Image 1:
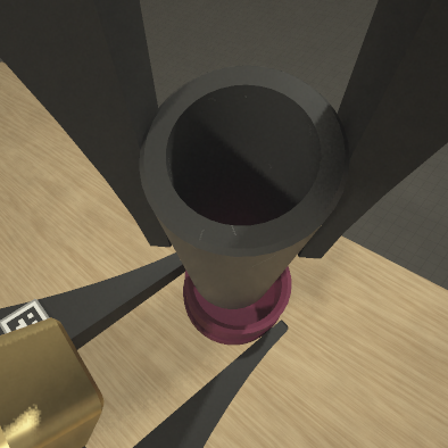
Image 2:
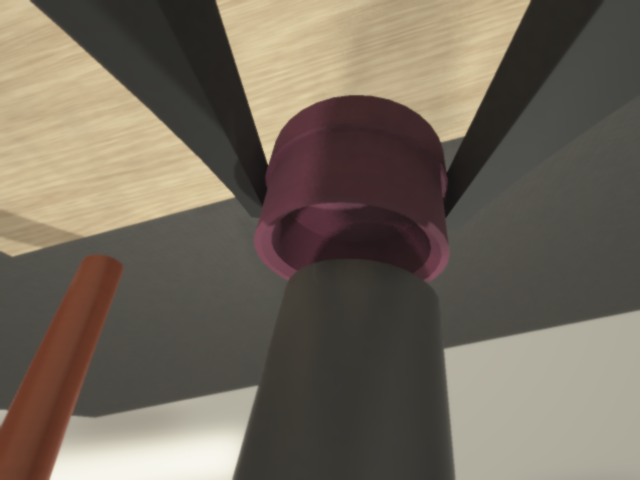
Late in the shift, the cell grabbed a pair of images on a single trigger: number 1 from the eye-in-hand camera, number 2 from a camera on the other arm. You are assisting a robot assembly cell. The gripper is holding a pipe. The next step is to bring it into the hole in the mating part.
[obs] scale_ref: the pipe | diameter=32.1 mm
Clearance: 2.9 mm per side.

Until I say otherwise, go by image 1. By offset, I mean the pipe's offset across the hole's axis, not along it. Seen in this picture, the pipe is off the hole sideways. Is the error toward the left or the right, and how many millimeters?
Toward the left, 3.7 mm
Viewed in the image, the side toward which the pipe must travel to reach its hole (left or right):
Right
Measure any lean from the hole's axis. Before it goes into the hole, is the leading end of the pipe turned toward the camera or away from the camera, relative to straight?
away
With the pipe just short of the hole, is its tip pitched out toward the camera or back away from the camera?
Back away from the camera
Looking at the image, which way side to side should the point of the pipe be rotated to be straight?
Left
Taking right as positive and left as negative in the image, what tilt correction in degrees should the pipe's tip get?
-2°
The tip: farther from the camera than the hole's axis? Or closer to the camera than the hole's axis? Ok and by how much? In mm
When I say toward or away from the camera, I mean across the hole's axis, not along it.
0.3 mm farther
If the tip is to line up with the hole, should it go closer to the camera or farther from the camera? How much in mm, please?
0.3 mm closer
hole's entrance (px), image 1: (237, 280)
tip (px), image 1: (231, 268)
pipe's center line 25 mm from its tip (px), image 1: (233, 252)
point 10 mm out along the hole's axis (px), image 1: (240, 273)
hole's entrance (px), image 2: (347, 259)
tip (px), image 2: (359, 304)
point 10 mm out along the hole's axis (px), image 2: (344, 298)
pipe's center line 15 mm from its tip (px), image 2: (352, 377)
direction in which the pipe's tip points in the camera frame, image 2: [0.17, -0.76, 0.63]
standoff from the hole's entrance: 11.7 mm
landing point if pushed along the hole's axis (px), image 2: (361, 256)
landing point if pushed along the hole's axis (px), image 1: (229, 277)
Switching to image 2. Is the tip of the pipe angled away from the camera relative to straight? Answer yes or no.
yes
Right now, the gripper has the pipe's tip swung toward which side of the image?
Right
